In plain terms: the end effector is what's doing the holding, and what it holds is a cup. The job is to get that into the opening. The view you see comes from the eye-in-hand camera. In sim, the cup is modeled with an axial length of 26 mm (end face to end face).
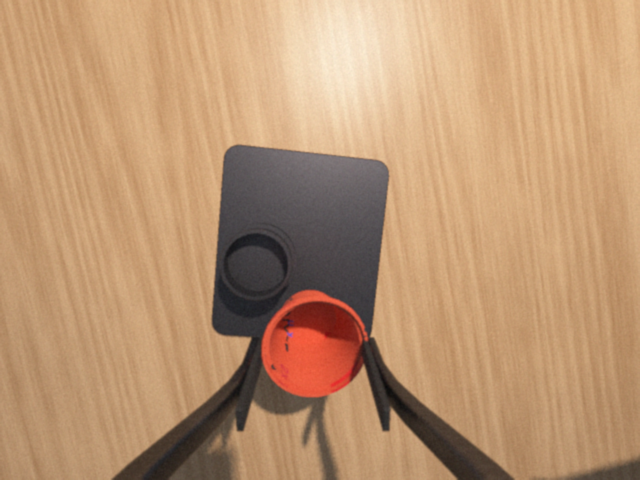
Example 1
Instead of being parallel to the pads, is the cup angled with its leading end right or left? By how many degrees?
6° left
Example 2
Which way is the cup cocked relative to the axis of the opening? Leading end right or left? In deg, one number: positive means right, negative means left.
-2
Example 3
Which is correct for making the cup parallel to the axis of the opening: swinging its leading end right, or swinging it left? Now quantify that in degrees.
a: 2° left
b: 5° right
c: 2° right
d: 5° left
c
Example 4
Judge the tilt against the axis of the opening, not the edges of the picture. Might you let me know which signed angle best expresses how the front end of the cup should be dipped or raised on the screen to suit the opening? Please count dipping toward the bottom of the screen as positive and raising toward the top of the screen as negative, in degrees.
+5°
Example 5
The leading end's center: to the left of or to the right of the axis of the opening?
Right
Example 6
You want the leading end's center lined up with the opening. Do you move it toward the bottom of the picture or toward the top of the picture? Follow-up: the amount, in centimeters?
2.29 cm up
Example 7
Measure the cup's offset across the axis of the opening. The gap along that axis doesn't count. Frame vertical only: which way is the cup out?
Toward the bottom
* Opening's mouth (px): (256, 265)
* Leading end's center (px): (309, 318)
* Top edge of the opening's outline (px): (255, 233)
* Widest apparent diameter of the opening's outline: 65 px
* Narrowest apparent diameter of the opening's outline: 63 px
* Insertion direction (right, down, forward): [-0.07, -0.08, 0.99]
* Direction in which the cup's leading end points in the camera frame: [-0.10, -0.17, 0.98]
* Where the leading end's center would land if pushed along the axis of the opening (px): (308, 315)
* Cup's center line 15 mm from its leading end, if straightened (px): (311, 330)
